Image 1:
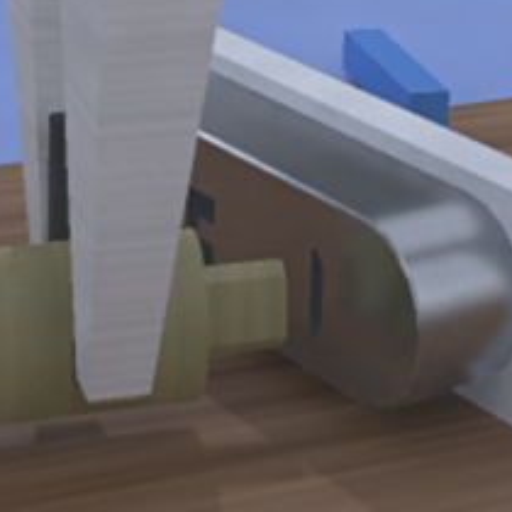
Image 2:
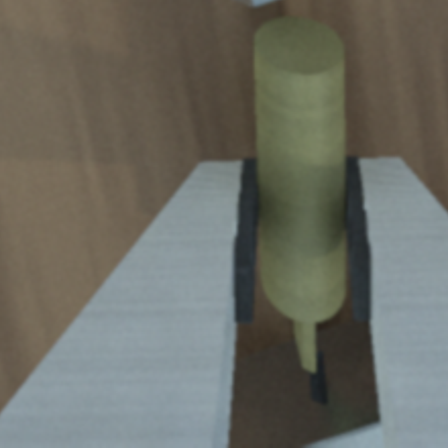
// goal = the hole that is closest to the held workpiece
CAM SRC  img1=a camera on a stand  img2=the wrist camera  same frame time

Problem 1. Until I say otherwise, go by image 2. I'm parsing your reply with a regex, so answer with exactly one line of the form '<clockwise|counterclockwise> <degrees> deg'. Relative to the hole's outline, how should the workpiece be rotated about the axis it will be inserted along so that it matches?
clockwise 6 deg

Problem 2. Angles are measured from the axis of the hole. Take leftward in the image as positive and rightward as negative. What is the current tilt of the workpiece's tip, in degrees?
18°
